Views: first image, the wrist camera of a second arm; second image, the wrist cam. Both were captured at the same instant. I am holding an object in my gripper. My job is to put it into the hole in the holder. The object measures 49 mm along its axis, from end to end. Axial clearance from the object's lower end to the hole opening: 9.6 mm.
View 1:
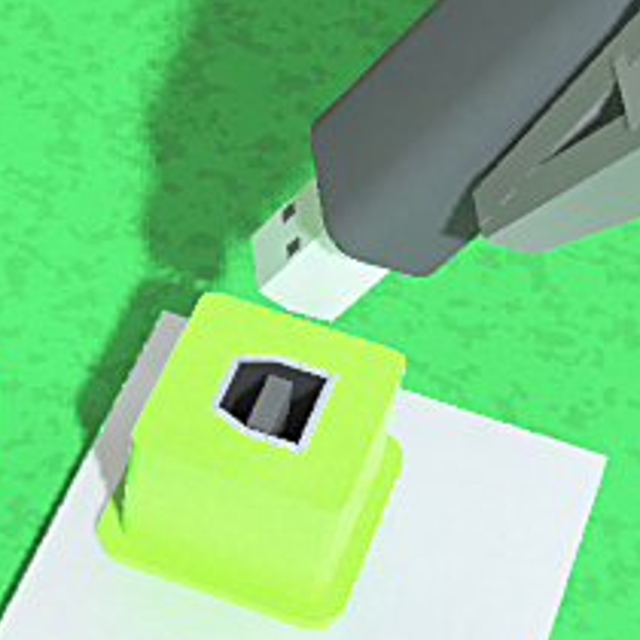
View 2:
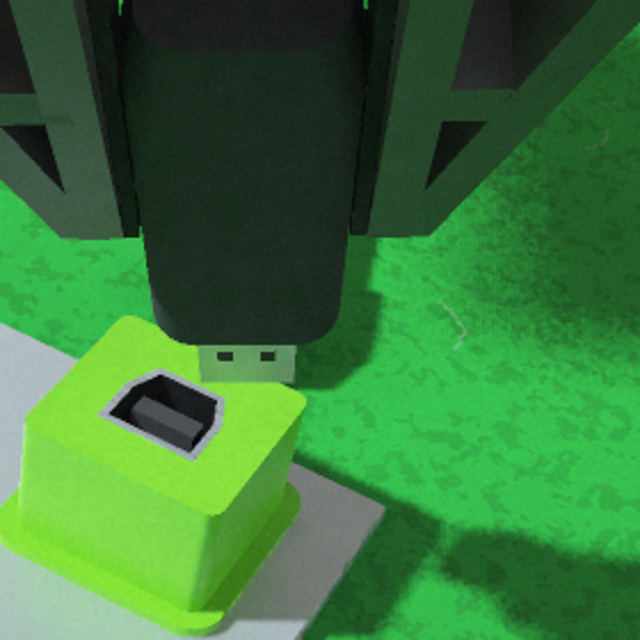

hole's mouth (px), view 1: [271, 397]
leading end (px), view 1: [288, 274]
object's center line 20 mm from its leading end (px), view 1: [429, 145]
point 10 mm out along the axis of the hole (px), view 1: [285, 319]
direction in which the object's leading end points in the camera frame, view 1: [-0.49, 0.48, 0.72]
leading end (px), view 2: [246, 344]
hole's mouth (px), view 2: [169, 410]
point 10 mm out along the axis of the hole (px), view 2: [184, 324]
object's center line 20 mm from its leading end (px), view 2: [245, 230]
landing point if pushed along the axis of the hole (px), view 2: [229, 426]
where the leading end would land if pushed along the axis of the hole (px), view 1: [275, 349]
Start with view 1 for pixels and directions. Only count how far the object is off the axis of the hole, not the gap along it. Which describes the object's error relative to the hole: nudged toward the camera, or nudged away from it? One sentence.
It's nudged away from the camera.
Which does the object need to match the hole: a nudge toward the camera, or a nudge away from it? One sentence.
It needs a nudge toward the camera.
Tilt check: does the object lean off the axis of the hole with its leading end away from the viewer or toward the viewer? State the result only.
away
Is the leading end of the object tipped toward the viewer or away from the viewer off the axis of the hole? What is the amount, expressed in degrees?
away, 2°
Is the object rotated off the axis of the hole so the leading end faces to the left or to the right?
left
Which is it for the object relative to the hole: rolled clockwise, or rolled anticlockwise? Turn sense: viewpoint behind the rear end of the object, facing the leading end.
anticlockwise
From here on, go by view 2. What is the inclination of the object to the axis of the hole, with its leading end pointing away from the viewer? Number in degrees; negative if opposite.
27
